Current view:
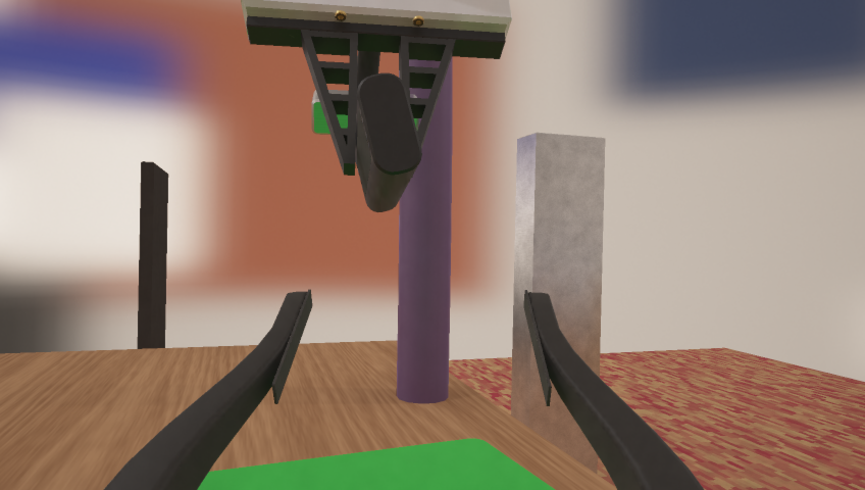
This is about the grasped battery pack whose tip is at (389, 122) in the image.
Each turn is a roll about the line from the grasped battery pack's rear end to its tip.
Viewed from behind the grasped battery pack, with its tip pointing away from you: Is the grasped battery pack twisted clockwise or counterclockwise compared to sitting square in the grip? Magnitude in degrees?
15° clockwise

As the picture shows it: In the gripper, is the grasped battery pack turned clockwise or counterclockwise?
Counterclockwise

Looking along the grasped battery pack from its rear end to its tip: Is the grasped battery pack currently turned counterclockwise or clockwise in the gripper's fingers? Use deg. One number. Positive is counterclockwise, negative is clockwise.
-15

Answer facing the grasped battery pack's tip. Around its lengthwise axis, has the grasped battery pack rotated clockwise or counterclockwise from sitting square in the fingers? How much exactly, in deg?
15° counterclockwise

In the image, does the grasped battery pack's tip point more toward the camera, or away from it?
Toward
